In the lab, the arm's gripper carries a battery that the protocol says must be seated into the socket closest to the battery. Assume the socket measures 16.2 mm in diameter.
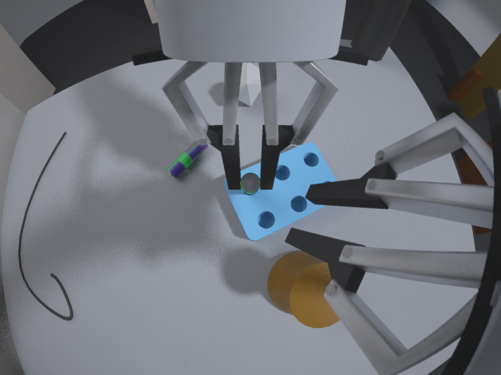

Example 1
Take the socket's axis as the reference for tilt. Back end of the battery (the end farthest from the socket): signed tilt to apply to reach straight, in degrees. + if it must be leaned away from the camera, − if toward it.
14°
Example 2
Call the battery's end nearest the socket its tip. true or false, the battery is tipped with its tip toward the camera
false
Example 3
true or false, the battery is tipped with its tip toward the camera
false
